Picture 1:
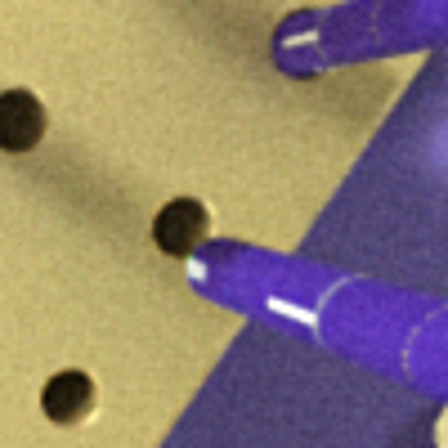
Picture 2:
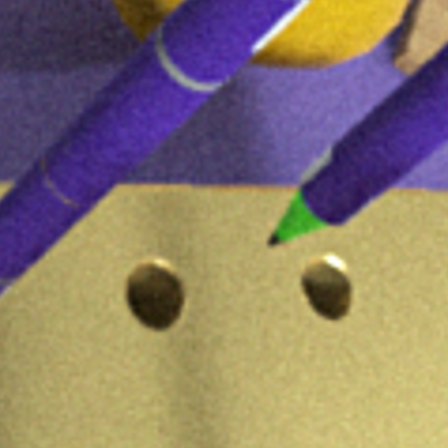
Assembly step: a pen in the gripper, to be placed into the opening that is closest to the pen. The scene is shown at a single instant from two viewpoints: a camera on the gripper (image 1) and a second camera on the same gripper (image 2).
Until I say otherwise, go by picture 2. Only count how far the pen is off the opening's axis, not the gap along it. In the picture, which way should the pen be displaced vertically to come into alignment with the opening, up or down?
Up
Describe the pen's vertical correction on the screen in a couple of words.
Move it up
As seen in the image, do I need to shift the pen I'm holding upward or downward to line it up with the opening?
upward
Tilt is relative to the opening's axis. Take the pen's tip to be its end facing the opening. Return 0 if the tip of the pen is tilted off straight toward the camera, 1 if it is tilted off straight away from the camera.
0
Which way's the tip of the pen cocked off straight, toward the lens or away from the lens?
Toward
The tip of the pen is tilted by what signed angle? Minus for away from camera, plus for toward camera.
+2°
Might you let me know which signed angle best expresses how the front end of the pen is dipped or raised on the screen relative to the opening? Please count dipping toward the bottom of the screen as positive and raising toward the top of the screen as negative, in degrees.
+2°
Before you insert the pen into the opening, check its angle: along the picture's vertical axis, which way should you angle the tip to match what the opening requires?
Up
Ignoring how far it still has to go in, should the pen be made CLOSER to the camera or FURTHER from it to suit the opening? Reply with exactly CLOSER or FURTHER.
CLOSER
